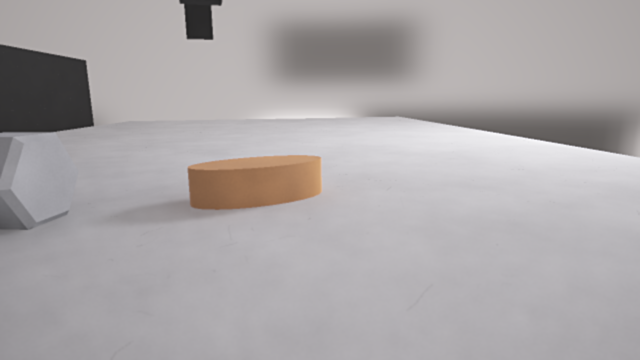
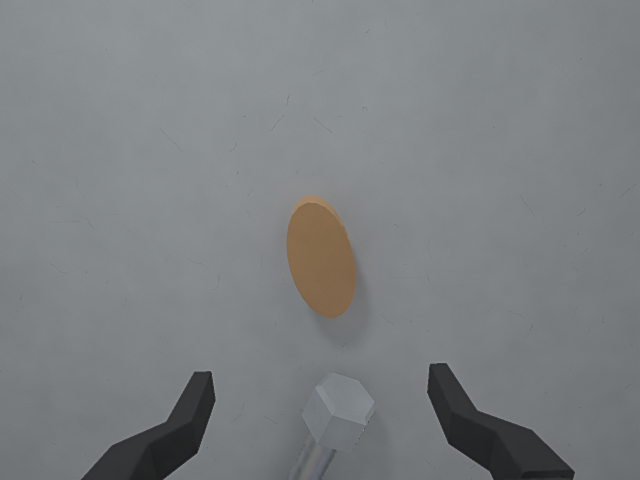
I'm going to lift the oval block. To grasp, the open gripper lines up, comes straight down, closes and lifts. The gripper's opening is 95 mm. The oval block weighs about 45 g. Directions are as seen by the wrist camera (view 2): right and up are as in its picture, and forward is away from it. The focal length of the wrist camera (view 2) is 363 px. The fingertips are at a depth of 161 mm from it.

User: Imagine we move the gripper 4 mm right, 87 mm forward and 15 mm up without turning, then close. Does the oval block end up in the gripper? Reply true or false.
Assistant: false

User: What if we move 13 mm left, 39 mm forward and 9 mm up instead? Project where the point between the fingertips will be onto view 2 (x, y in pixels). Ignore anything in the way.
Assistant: (297, 339)

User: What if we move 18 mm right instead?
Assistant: (361, 383)

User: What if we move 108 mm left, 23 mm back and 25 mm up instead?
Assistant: (36, 340)

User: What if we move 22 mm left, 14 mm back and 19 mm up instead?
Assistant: (268, 349)

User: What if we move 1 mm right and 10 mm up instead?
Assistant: (324, 359)

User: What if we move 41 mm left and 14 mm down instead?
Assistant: (228, 414)

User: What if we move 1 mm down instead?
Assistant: (321, 385)

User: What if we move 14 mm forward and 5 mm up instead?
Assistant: (321, 360)
